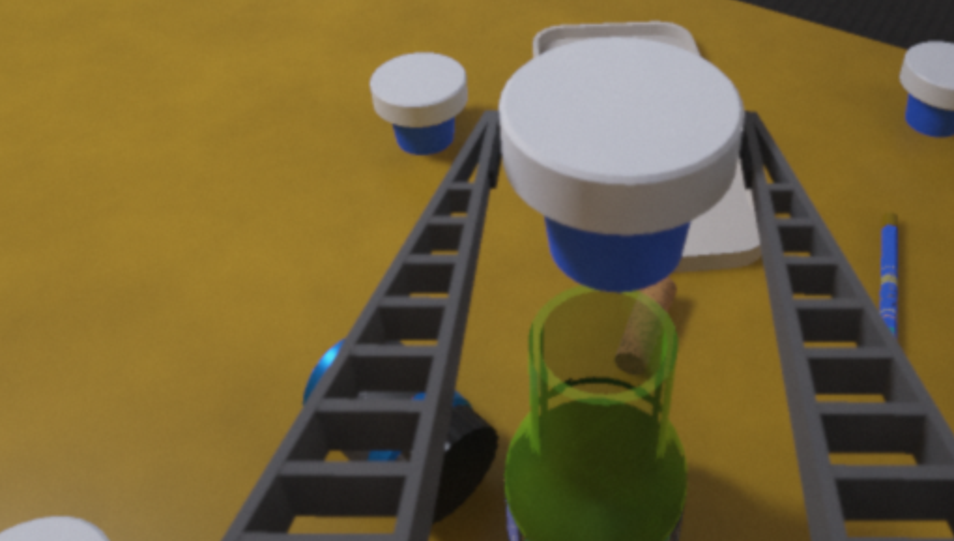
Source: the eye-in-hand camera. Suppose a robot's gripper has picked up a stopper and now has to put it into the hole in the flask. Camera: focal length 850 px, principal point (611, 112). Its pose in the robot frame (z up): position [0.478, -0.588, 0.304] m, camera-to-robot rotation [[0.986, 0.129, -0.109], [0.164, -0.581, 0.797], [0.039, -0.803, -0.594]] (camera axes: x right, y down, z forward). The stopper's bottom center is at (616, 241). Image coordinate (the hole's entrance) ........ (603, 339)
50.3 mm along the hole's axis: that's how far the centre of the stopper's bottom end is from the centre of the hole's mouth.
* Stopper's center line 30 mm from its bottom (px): (620, 132)
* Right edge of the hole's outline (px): (666, 343)
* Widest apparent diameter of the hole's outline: 127 px
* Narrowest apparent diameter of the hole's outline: 103 px
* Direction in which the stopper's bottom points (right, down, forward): [-0.02, 0.80, 0.60]
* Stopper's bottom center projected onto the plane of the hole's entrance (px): (608, 382)
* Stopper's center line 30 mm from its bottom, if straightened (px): (623, 132)

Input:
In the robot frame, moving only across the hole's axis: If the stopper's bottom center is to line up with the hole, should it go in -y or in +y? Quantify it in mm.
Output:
+y, 13.0 mm

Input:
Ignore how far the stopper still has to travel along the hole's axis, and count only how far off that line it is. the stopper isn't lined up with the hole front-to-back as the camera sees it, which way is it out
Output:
forward, toward the camera

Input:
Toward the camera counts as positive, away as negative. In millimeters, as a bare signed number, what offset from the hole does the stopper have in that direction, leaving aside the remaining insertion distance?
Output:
13.4

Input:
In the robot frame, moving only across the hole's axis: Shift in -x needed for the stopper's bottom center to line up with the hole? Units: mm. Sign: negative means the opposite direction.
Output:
+3.5

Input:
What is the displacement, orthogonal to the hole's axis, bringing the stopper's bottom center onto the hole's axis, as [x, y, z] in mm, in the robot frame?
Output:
[-3.5, 13.0, 0.0]

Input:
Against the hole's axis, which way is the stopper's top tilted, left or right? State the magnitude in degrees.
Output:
Left, 0.8 degrees

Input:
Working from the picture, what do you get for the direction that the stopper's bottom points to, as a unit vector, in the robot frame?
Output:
[0.01, 0.00, -1.00]

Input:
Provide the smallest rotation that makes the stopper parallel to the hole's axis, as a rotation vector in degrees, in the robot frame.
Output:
[0, 1, 0]
